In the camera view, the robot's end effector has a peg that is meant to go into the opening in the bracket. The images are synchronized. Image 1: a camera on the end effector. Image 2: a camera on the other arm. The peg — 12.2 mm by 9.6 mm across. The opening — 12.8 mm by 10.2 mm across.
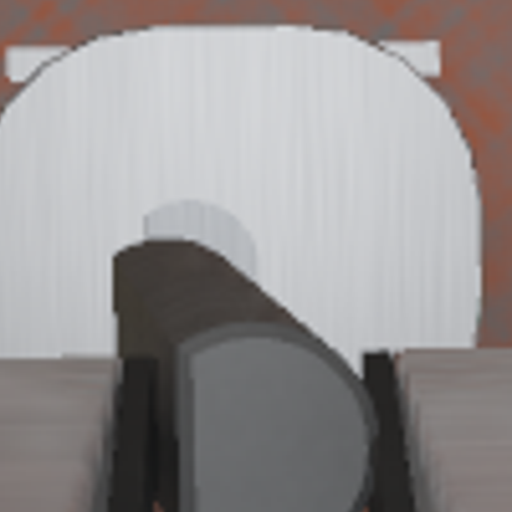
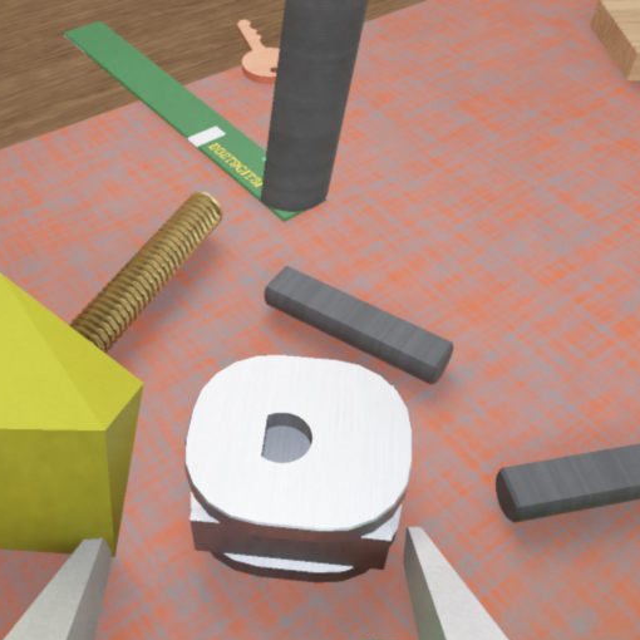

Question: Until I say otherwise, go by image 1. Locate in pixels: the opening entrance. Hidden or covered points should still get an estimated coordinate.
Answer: (189, 270)
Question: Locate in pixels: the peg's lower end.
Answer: (166, 327)
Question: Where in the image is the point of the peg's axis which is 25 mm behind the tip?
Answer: (201, 377)
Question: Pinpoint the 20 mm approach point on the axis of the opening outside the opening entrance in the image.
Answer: (183, 290)
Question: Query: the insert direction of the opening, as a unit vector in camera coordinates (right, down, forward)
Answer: [-0.04, -0.10, 0.99]
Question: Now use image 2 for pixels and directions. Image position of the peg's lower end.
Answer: (287, 187)
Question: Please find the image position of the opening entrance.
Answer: (282, 437)
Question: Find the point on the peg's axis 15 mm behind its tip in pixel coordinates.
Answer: (301, 99)
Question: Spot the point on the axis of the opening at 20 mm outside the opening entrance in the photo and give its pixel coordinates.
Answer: (283, 376)
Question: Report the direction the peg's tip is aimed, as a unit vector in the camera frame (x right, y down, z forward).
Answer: [-0.13, 0.64, 0.76]
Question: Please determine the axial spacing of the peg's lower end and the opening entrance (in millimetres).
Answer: 62.9
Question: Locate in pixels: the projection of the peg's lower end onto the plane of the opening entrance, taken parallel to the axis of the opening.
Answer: (282, 431)
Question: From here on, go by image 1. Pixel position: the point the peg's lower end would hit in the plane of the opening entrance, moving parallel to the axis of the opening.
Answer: (188, 254)
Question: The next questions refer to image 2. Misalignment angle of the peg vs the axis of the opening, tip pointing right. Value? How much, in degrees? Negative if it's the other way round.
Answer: -6
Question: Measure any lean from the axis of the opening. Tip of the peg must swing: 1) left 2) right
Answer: 2
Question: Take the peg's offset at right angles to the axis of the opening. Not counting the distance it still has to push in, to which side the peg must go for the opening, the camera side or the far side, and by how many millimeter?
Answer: To the camera side, 1.4 mm.
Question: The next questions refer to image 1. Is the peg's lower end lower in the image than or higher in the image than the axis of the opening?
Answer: Higher
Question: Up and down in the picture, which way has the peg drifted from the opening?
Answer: Up
